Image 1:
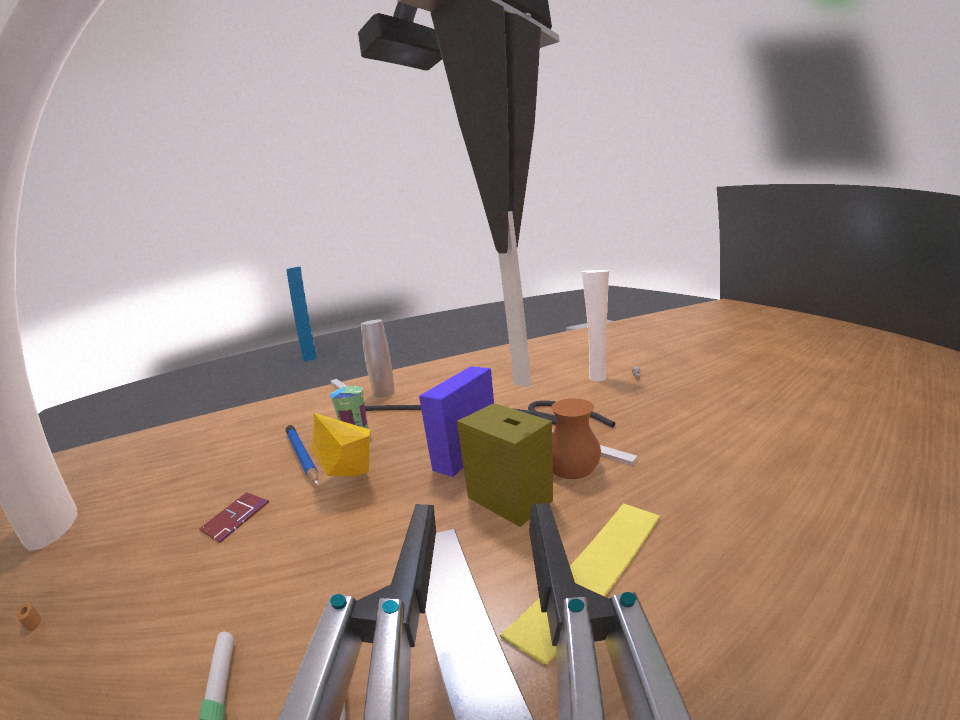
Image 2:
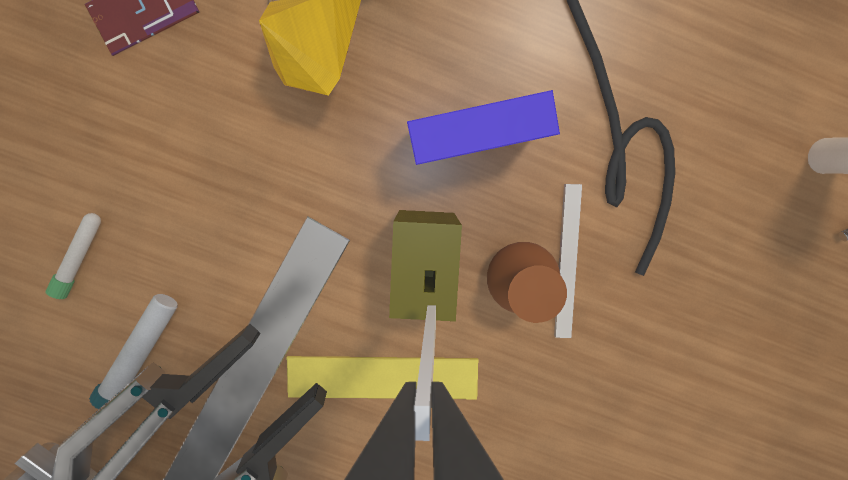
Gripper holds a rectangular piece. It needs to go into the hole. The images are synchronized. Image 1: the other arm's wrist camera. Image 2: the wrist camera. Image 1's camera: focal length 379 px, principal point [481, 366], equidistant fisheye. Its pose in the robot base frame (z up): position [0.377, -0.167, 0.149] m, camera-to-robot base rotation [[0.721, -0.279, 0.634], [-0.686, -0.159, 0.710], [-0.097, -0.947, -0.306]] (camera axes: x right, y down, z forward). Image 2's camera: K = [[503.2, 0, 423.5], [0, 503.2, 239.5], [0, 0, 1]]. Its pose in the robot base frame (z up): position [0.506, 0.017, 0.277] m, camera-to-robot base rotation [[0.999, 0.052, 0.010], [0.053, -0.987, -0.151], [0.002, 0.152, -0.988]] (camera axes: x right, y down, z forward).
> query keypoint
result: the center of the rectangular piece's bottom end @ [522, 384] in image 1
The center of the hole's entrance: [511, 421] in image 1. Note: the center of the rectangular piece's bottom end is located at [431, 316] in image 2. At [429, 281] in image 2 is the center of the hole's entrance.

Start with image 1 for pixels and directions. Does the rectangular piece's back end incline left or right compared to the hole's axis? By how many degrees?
left, 2 deg
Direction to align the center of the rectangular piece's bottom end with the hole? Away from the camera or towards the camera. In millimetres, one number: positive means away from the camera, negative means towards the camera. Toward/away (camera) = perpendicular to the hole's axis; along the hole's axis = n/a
5.3
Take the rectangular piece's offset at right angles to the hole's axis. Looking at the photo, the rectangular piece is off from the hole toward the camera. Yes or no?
Yes
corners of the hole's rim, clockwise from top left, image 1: [502, 420], [508, 417], [521, 422], [515, 425]
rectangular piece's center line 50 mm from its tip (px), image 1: [512, 288]
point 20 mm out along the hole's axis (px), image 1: [509, 387]
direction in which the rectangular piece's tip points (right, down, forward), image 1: [0.13, 0.93, 0.33]
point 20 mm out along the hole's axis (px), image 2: [430, 293]
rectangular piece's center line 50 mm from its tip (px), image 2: [427, 363]
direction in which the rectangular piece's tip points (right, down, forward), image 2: [0.04, -0.15, 0.99]
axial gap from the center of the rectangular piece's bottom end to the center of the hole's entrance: 23.3 mm
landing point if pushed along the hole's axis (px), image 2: [430, 300]
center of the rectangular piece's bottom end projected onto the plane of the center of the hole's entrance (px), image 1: [525, 424]
